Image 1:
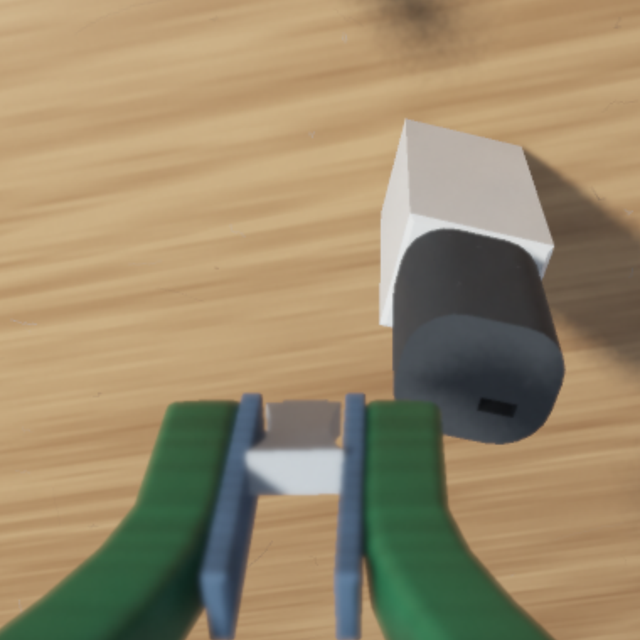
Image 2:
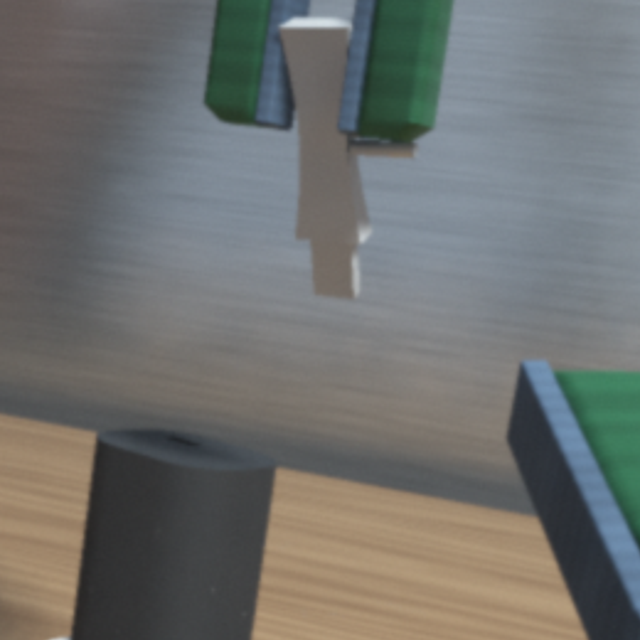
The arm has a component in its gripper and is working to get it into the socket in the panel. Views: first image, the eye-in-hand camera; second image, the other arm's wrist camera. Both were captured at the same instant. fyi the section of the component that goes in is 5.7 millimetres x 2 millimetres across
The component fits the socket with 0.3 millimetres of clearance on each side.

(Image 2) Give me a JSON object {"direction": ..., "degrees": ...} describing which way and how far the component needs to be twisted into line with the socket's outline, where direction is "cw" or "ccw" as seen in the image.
{"direction": "cw", "degrees": 14}

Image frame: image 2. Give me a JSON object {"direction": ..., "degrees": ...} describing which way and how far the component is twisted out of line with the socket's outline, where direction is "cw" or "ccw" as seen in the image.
{"direction": "ccw", "degrees": 14}

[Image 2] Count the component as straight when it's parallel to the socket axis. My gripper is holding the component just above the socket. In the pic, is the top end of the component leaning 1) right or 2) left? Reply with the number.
2

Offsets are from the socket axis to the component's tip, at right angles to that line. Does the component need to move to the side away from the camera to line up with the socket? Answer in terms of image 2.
Yes

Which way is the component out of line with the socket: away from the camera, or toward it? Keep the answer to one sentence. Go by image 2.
It is out of line toward the camera.

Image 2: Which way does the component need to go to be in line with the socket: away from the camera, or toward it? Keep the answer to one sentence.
It needs to go away from the camera.

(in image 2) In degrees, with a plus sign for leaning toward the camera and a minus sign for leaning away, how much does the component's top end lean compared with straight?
+21°

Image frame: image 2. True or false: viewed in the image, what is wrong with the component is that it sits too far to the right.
True

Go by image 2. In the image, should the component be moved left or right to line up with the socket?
Left

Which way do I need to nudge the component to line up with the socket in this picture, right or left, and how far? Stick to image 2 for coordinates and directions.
Left, 19.0 mm
